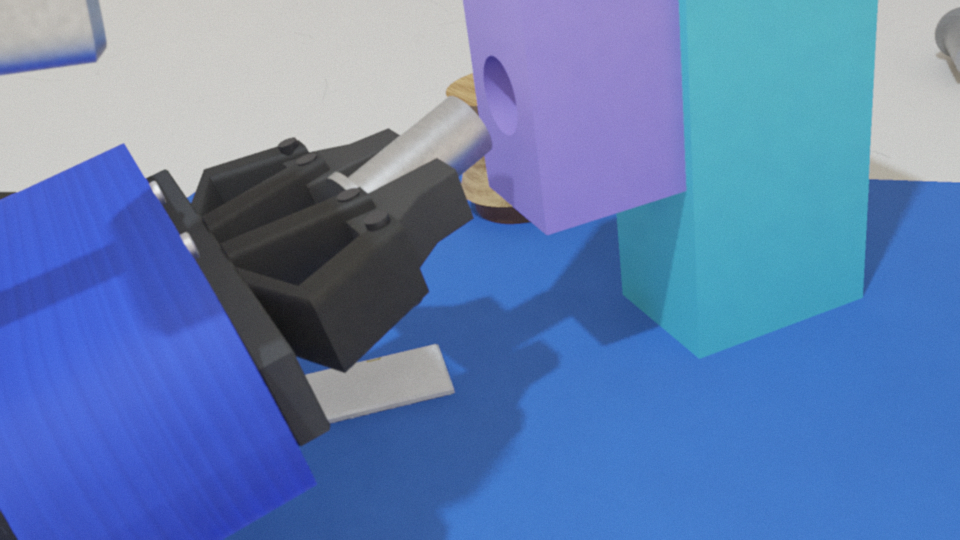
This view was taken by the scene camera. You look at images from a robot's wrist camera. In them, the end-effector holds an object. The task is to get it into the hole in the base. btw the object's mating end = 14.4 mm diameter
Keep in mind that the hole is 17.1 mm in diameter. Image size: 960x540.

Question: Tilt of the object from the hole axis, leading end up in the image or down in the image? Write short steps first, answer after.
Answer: Leading end at [469, 123]
10 mm back along its center line: [434, 152]
If it were straight, that would be at [425, 136]
The difference has a component of 18.3 px down in the image
At about 4.84 px/mm, that's 18.3 / 4.84 = 3.8 mm
Its back end leans asin(3.8 / 10) = 22° that way, so its leading end points up in the image
Answer: Up
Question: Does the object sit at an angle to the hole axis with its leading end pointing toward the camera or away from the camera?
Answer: Away
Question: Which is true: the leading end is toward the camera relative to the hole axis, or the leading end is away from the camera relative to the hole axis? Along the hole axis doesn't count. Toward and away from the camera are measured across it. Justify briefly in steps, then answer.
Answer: Leading end at [469, 123], hole at [499, 95]
Gap along the axis ≈ 7.5 mm
Pushed straight in, it lands at [501, 114]
Its miss has a component of 3.6 px away from the camera
Scale that way ≈ 1.62 px/mm
Offset = 3.6 / 1.62 = 2.2 mm
Answer: Away
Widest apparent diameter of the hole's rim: 82 px
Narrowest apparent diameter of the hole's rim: 28 px
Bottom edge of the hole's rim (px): [510, 135]
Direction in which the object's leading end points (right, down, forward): [0.72, -0.64, 0.26]
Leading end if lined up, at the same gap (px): [467, 104]
